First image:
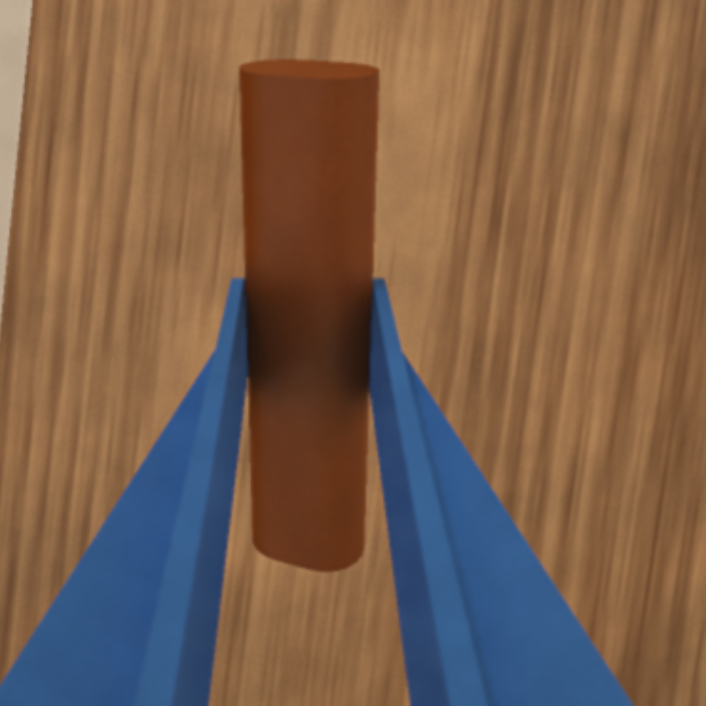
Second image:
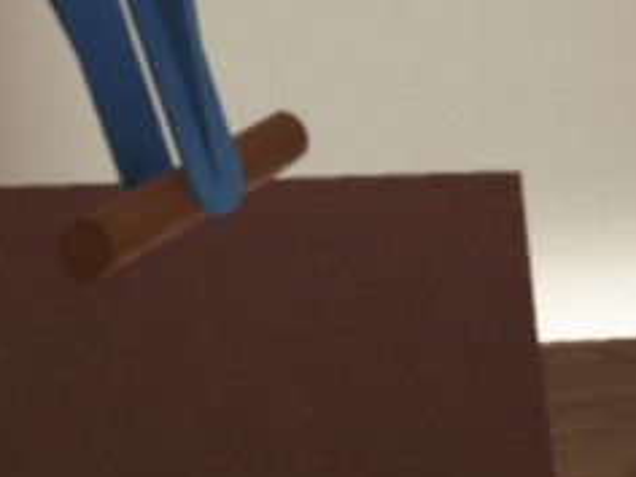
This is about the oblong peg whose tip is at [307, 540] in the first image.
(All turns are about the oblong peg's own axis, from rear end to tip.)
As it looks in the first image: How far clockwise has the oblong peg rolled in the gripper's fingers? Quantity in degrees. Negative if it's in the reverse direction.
+22.2
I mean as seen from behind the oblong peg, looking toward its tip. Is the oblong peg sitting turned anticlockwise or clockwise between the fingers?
Clockwise
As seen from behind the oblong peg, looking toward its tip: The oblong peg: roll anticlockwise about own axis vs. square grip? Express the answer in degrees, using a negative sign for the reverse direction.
-22.2
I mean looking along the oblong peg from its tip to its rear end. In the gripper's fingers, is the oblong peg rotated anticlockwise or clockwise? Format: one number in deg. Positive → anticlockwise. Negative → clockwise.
+22.2
